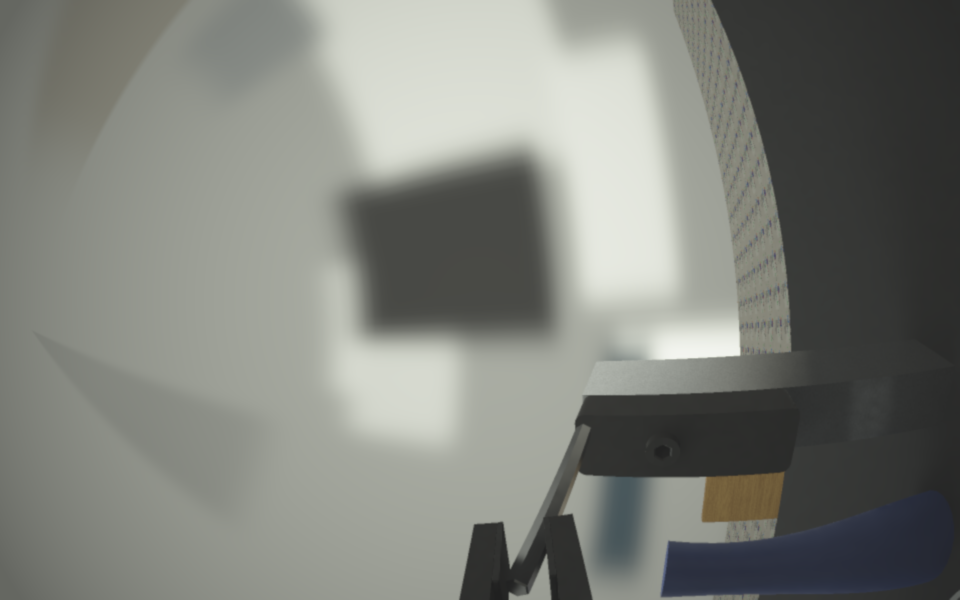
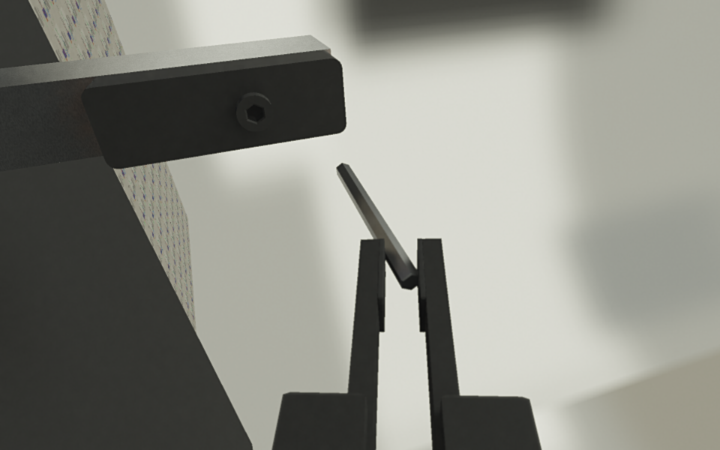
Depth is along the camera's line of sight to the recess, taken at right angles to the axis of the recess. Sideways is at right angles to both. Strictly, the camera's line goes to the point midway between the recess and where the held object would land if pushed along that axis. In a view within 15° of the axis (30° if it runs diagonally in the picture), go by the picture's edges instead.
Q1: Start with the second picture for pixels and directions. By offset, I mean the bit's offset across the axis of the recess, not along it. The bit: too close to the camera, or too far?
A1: Too far

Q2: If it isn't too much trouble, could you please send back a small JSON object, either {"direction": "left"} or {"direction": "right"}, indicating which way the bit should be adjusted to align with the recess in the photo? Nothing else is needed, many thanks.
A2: {"direction": "left"}

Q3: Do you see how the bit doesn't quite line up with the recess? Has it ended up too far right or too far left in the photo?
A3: It's ended up too far right.
